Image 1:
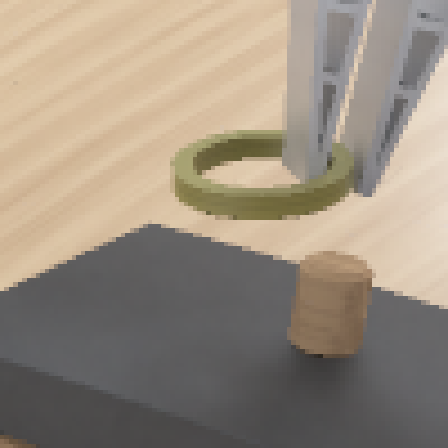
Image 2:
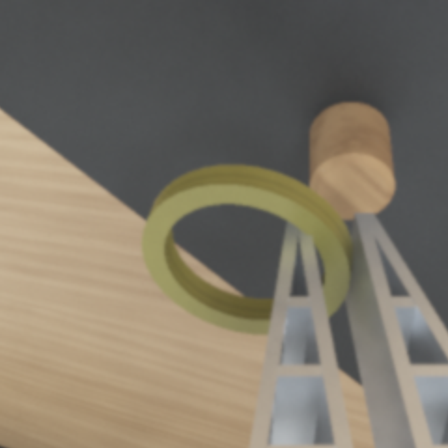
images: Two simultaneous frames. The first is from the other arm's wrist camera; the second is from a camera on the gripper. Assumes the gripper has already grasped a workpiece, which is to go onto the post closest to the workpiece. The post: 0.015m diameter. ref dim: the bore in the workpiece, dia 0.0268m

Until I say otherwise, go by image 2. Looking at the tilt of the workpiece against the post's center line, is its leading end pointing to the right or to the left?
Right
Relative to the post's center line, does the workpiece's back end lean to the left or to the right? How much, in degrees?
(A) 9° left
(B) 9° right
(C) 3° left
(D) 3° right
A
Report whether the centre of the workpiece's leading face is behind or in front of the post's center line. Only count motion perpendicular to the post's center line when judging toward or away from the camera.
In front
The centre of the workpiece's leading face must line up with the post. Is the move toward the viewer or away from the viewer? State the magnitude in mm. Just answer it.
1 mm away
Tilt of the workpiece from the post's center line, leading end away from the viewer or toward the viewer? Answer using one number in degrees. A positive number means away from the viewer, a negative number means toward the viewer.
-3
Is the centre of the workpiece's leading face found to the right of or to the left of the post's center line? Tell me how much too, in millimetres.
17 mm left
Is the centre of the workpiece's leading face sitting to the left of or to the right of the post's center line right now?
Left
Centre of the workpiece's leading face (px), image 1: [262, 184]
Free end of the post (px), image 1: [337, 262]
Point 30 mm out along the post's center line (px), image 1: [361, 120]
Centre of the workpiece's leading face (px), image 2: [249, 243]
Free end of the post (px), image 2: [352, 192]
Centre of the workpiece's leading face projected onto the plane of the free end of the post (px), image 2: [253, 185]
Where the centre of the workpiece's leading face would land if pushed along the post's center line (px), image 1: [252, 260]
